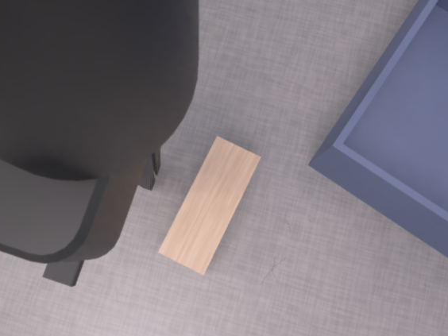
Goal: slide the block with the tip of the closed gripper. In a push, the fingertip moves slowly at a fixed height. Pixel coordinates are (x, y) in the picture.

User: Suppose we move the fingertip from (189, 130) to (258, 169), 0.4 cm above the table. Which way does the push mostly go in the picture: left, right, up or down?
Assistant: right

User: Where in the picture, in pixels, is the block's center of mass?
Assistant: (209, 206)

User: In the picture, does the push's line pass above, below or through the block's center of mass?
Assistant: Above it

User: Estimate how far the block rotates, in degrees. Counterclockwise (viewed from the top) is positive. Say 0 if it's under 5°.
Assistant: -40
